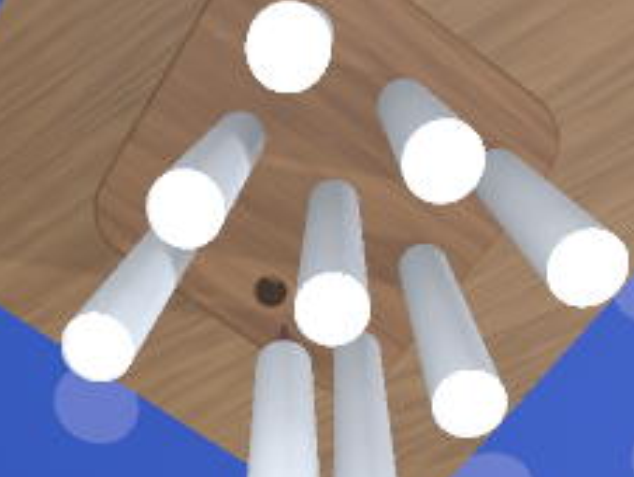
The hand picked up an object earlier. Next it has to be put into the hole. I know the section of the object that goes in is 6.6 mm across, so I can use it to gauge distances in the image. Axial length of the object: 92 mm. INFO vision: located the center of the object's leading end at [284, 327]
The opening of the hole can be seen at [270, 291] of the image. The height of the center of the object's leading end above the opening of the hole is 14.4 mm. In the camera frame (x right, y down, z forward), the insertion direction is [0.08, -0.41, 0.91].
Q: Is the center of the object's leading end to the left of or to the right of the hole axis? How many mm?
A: 4 mm right
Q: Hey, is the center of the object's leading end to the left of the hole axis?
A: No
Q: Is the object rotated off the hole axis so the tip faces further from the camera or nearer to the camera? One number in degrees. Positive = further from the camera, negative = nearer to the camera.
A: -1
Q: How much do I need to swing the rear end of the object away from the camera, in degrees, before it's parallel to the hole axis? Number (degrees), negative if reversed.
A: -1
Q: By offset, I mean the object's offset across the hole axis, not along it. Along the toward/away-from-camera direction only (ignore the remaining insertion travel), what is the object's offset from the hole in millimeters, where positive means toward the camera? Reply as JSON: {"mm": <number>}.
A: {"mm": -2}
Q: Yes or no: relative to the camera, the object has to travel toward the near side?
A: Yes
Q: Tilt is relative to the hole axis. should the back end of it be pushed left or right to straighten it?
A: left
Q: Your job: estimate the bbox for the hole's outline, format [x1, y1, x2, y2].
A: [253, 275, 287, 307]
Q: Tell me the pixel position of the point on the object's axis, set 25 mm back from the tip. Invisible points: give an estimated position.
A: [283, 377]
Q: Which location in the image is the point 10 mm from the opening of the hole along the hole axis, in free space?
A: [267, 305]
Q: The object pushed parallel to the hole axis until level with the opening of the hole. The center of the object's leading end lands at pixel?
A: [287, 305]
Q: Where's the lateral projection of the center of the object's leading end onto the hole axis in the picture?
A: [265, 312]
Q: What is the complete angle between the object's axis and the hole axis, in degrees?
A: 3
